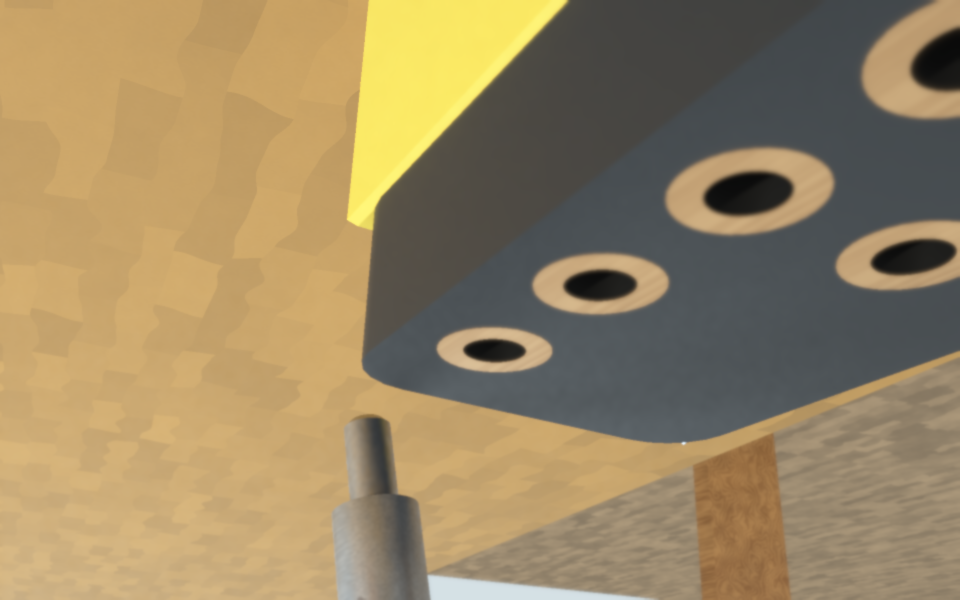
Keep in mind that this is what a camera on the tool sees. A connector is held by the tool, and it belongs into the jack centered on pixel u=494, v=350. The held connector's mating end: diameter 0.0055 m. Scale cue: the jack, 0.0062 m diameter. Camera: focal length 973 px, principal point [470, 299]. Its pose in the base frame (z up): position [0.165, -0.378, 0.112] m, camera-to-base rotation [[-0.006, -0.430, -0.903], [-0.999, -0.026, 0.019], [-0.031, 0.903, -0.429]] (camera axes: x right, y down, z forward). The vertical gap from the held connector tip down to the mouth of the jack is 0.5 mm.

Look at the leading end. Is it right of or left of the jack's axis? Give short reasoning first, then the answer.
Leading end at [366, 421], jack at [494, 350]
Gap along the axis ≈ 0.5 mm
Pushed straight in, it lands at [366, 416]
Its miss has a component of 122.8 px left
Scale that way ≈ 9.25 px/mm
Offset = 122.8 / 9.25 = 13.3 mm
=> left
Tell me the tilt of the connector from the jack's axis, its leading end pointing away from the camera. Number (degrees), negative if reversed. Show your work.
Leading end at [366, 421]
10 mm back along its center line: [374, 501]
If it were straight, that would be at [359, 505]
The difference has a component of 2.3 px toward the camera
At about 2.12 px/mm, that's 2.3 / 2.12 = 1.1 mm
Its tail end leans asin(1.1 / 10) = 6° that way, so its leading end points away from the camera
=> 6
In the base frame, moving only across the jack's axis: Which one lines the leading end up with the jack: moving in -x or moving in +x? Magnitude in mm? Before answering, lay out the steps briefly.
Move right ≈ 13.3 mm, along [-0.07, -1.00, 0.00]
Move away from the camera ≈ -22.4 mm, along [-1.00, 0.07, 0.00]
x: 13.3 × -0.07 + -22.4 × -1.0 = 21.5 mm
=> +x, 21.5 mm
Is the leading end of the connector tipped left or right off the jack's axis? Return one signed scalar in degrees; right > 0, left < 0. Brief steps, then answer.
Leading end at [366, 421]
10 mm back along its center line: [374, 501]
If it were straight, that would be at [359, 505]
The difference has a component of 15.1 px right
At about 8.85 px/mm, that's 15.1 / 8.85 = 1.7 mm
Its tail end leans asin(1.7 / 10) = 10° that way, so its leading end points left
=> -10
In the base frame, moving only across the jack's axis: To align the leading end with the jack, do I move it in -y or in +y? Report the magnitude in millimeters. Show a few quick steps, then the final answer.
Move right ≈ 13.3 mm, along [-0.07, -1.00, 0.00]
Move away from the camera ≈ -22.4 mm, along [-1.00, 0.07, 0.00]
y: 13.3 × -1.0 + -22.4 × 0.07 = -14.9 mm
=> -y, 14.9 mm
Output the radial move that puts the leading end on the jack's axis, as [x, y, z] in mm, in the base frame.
[21.5, -14.8, 0.0]
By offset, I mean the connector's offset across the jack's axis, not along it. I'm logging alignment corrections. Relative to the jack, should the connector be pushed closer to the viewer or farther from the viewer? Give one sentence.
It should be pushed closer to the viewer.
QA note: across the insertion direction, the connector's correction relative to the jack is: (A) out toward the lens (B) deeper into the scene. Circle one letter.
A
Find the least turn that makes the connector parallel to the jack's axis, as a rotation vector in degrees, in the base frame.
[-10, -6, 0]
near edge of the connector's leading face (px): [365, 414]
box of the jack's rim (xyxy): [463, 338, 526, 362]
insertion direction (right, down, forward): [0.03, -0.90, 0.43]
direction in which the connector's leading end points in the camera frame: [-0.15, -0.85, 0.51]
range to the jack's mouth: 9.6 cm
